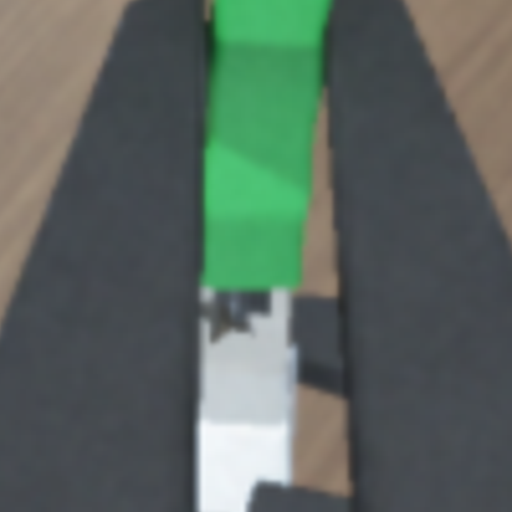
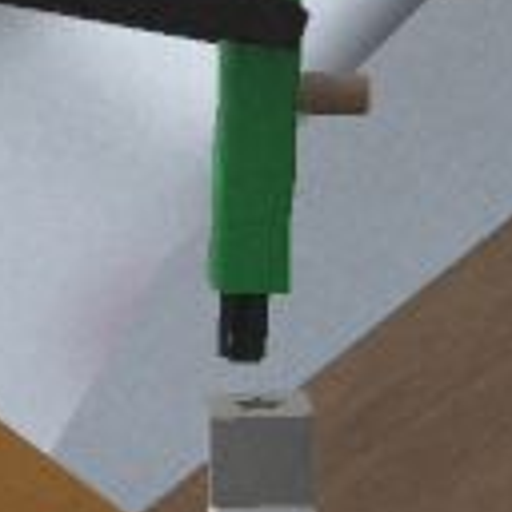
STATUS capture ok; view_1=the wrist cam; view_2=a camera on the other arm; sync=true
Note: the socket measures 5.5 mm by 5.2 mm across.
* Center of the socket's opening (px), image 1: (226, 310)
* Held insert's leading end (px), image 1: (244, 299)
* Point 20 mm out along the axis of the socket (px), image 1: (217, 159)
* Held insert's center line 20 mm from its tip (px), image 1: (259, 127)
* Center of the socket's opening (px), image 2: (258, 403)
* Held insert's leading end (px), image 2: (242, 358)
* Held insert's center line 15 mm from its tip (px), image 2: (251, 190)
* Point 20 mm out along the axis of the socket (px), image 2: (255, 180)
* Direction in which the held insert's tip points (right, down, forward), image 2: [-0.05, 1.00, 0.06]
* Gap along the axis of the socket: 4 mm
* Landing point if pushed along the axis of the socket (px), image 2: (243, 408)
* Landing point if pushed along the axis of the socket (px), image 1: (246, 330)
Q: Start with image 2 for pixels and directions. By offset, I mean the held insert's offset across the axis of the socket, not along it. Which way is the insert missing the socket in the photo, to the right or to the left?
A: It's missing it to the left.
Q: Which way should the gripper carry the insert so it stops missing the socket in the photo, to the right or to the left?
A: It should carry it to the right.
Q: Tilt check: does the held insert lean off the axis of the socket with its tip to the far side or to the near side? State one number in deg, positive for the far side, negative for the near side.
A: 4
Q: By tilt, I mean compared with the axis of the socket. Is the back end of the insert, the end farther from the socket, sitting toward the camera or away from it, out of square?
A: Toward the camera
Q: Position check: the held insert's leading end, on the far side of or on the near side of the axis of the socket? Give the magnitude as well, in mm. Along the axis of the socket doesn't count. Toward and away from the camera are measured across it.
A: 2 mm to the near side
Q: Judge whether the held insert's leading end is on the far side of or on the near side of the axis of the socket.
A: Near side
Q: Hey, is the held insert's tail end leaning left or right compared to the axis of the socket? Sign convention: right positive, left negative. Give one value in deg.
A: 4
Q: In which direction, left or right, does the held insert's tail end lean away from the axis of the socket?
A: Right
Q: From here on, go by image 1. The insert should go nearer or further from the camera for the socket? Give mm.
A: Further, 2 mm.
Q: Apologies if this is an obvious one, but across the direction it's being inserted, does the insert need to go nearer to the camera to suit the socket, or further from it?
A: further
